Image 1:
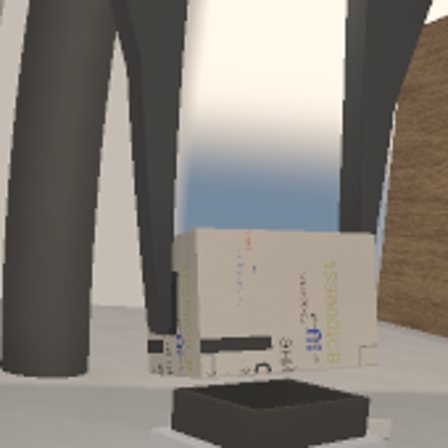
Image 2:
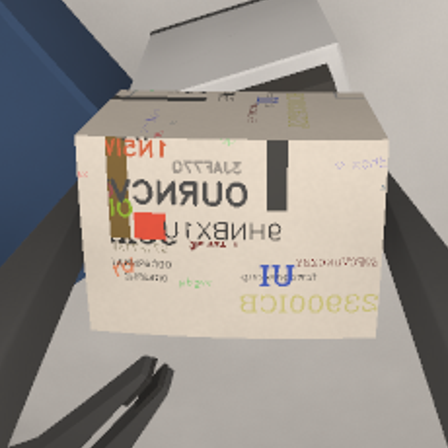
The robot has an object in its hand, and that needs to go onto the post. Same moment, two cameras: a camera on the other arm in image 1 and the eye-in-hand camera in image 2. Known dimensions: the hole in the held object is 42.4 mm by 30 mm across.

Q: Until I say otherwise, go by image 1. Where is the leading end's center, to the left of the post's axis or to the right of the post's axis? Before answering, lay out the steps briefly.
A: Leading end at (261, 370), post at (274, 393)
Gap along the axis ≈ 5.5 mm
Pushed straight on, it lands at (259, 391)
Its miss has a component of 14.6 px left
Scale that way ≈ 4.05 px/mm
Offset = 14.6 / 4.05 = 3.6 mm
Final answer: Left
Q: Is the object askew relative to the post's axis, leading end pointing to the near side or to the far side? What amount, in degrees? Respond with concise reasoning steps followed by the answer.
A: If it were straight, the object would be seen about 81° from end-on
It's seen about 87° from end-on
Its rear end leans 87 - 81 = 6° to the far side, so its leading end points to the near side
Final answer: Near side, 6°
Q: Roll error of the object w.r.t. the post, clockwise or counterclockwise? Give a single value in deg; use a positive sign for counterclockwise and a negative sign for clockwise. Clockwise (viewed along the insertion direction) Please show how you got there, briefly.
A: Across its leading end, its midline runs from (173, 376) to (340, 364)
Matched to the post, that would run from (188, 376) to (323, 364)
So it's rolled about 17° clockwise
Final answer: -17
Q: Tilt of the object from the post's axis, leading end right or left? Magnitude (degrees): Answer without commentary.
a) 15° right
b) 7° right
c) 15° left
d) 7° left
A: b
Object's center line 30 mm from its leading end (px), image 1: (256, 247)
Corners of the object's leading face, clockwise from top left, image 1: (149, 373), (307, 363), (378, 366), (201, 378)
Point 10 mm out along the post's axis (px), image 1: (277, 353)
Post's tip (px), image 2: (255, 171)
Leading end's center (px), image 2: (240, 175)
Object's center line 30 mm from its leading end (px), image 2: (231, 239)
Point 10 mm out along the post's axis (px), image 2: (257, 195)
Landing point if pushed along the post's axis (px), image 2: (240, 163)
